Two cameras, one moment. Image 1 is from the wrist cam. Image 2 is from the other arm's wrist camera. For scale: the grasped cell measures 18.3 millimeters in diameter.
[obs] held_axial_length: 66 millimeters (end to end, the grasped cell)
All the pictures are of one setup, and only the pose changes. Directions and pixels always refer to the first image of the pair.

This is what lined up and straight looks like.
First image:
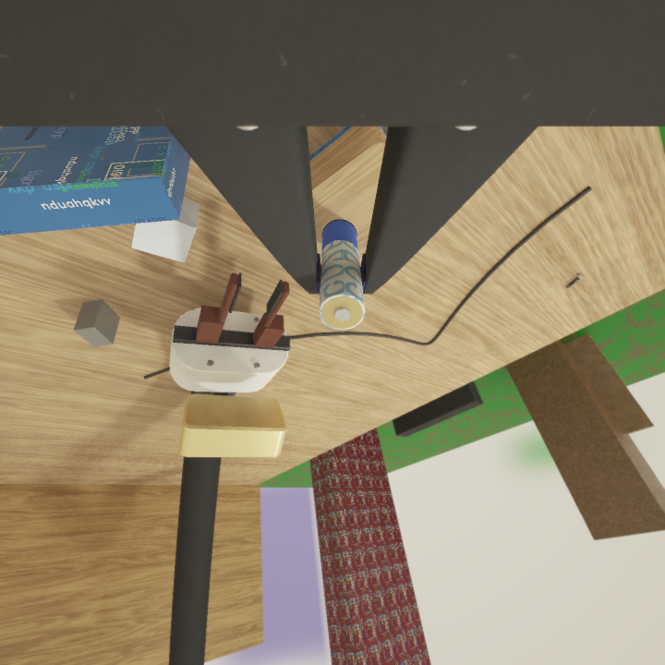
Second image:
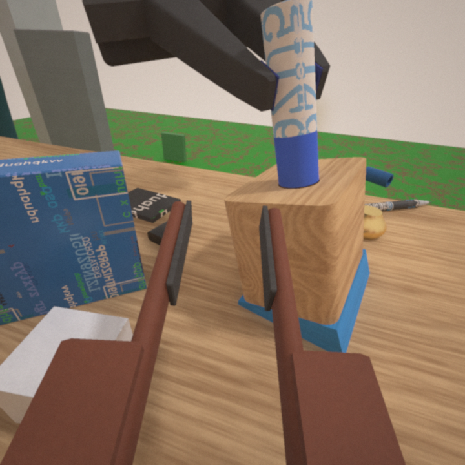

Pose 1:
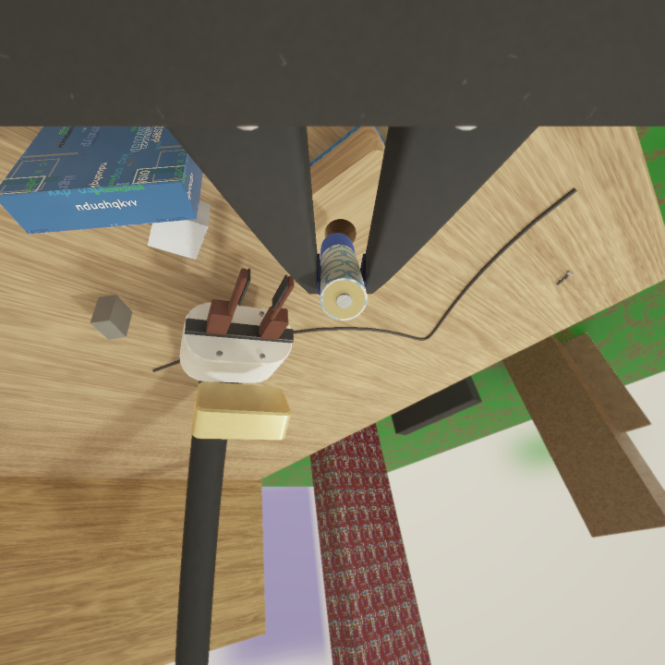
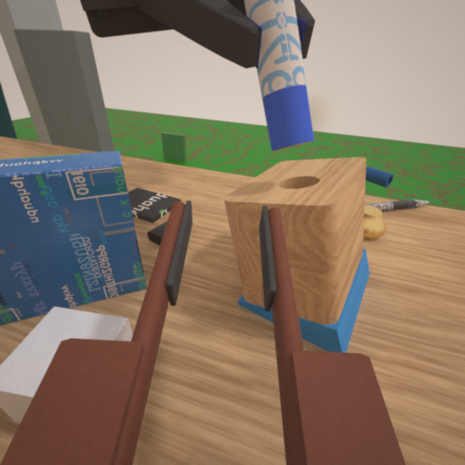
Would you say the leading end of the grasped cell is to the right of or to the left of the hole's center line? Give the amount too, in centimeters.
0.2 cm left

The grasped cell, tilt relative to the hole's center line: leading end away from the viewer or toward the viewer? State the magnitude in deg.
12° away

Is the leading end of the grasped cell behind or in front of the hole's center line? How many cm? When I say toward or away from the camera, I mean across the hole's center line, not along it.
0.1 cm behind

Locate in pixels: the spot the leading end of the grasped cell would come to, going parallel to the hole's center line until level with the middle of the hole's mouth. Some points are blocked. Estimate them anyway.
(336, 235)
